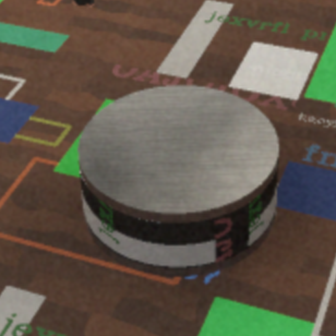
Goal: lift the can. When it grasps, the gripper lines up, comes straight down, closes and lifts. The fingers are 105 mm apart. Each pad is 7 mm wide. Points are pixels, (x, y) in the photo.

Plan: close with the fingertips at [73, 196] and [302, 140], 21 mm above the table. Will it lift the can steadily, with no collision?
Yes
